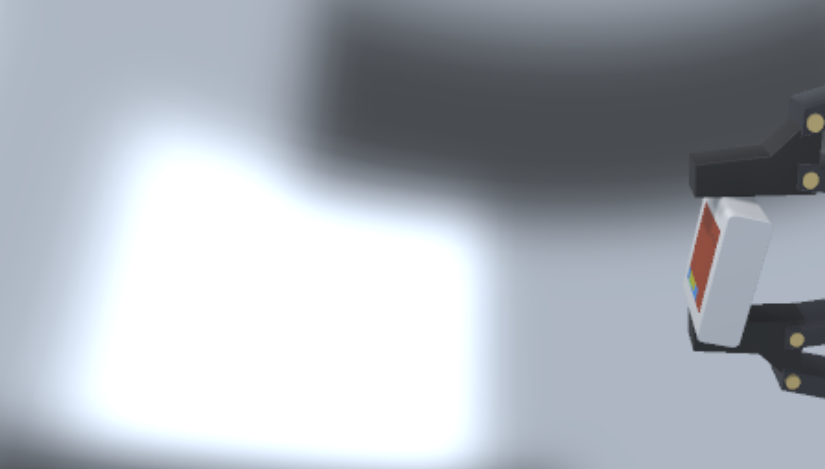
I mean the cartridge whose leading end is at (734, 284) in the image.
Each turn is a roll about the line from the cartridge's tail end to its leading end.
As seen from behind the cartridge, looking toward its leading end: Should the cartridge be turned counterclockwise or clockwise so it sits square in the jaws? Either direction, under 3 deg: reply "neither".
Clockwise
